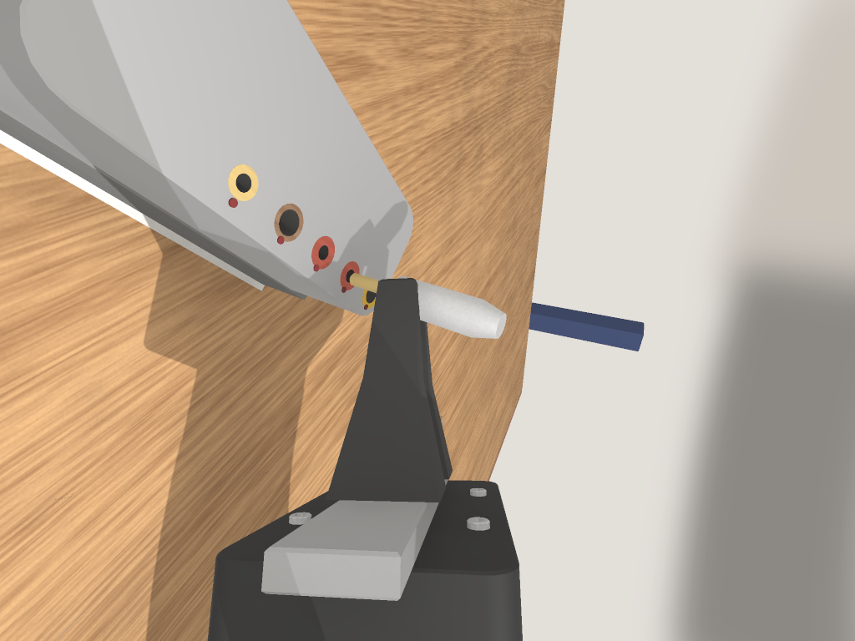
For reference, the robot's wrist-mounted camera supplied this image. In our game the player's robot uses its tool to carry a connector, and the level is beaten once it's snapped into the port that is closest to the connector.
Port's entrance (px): (350, 275)
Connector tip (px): (352, 278)
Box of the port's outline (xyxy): [345, 269, 354, 282]
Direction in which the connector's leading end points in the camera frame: [-0.86, -0.29, 0.42]
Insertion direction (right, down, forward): [-0.87, -0.30, 0.39]
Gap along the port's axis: 2.0 mm
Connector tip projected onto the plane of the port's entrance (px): (347, 277)
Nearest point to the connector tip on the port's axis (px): (355, 277)

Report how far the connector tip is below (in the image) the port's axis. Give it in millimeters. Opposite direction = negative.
0.6

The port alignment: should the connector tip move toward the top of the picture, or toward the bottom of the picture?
Up

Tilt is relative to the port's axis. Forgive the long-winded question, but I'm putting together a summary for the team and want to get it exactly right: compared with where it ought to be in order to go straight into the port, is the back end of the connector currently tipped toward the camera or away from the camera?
Toward

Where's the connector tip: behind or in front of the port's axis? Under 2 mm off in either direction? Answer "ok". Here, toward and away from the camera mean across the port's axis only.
ok

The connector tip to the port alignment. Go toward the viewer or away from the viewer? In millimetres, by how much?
Away, 1.3 mm
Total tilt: 2°
